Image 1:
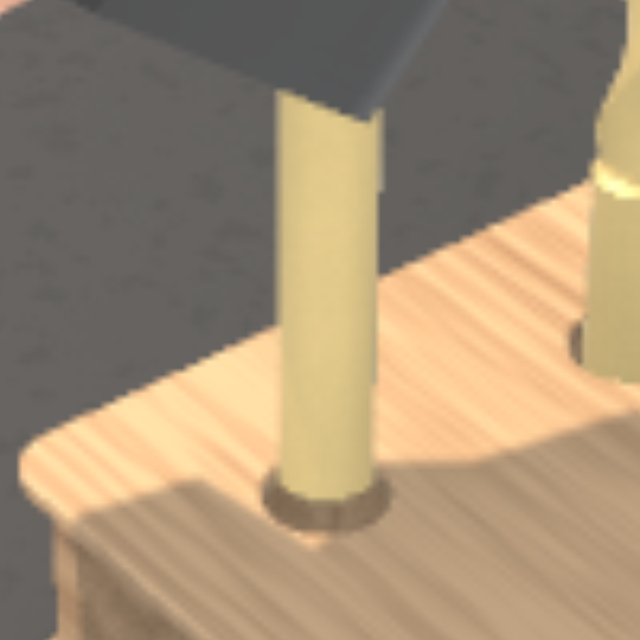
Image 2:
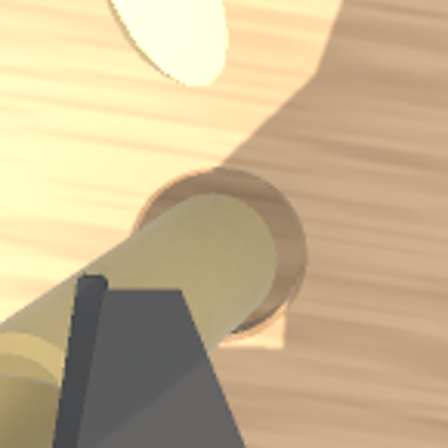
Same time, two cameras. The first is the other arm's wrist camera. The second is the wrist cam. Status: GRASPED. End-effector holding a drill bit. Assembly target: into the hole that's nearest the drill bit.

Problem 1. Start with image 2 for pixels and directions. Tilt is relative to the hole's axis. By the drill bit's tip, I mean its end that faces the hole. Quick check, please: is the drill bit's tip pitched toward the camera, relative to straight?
No

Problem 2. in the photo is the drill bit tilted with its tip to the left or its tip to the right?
right

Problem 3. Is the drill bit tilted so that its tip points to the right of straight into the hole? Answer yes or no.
yes
